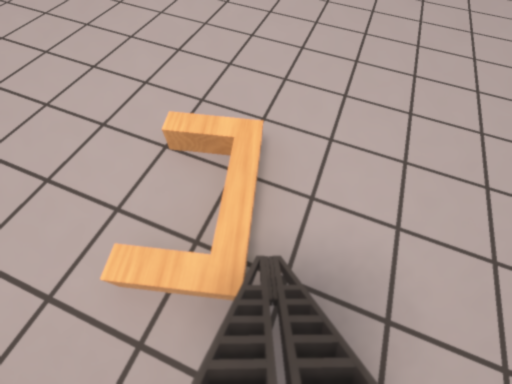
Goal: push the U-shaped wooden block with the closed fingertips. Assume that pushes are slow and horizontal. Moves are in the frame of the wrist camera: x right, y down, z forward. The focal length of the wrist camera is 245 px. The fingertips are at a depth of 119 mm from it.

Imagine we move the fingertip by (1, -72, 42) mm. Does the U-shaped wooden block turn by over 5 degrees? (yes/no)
no

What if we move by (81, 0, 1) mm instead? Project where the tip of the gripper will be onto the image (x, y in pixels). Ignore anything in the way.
(433, 258)

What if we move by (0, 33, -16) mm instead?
(270, 347)
